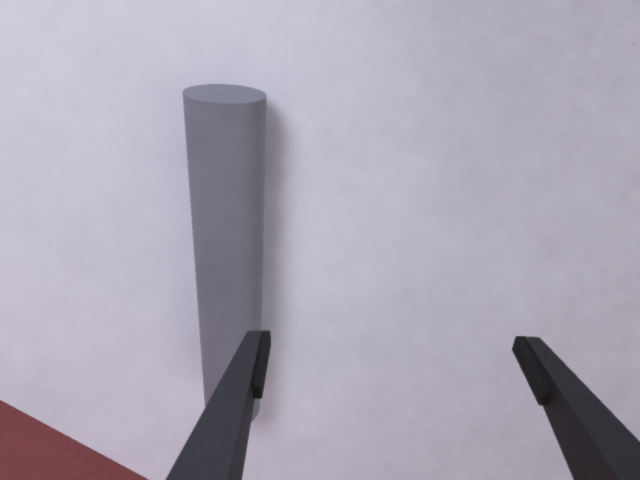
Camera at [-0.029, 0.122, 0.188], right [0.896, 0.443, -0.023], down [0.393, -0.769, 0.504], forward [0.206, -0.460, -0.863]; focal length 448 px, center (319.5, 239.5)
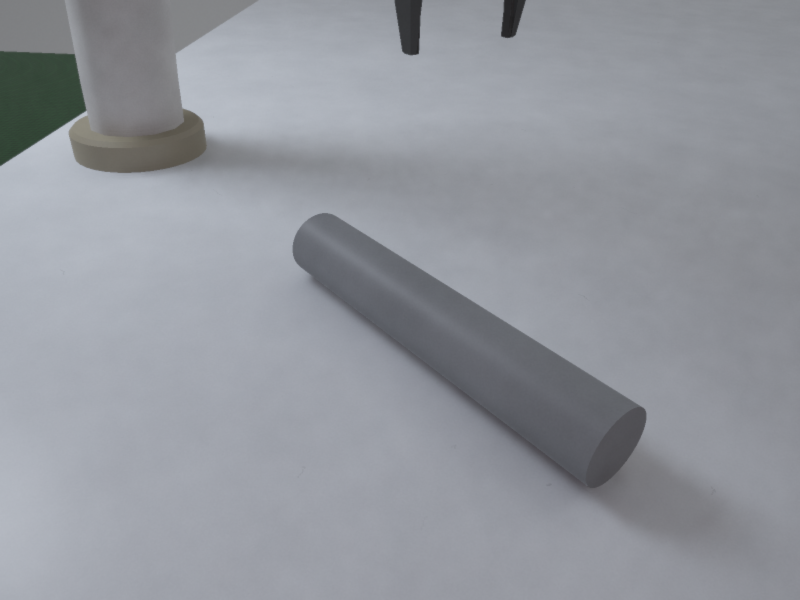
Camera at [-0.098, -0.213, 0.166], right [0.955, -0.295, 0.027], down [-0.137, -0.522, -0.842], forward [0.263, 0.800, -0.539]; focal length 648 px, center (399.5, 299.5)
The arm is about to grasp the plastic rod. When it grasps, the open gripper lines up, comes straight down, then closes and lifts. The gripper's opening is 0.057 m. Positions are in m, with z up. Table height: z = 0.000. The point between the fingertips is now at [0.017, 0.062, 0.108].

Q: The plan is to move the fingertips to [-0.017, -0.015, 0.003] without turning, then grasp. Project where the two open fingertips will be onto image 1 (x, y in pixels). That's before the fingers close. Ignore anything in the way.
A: [172, 272] and [285, 274]

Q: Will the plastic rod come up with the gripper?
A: Yes

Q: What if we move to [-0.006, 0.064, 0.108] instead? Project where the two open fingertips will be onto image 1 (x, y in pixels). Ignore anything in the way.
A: [177, 295] and [431, 300]

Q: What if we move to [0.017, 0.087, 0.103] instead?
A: [317, 246] and [576, 251]

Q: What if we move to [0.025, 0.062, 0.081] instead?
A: [304, 280] and [499, 284]

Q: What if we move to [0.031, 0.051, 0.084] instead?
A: [307, 321] and [496, 325]

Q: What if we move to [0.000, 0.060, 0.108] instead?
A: [198, 318] and [444, 323]

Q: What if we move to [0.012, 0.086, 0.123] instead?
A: [287, 296] and [605, 302]

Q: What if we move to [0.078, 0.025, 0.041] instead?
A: [384, 336] and [516, 339]

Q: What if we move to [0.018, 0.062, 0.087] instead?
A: [281, 283] and [487, 288]
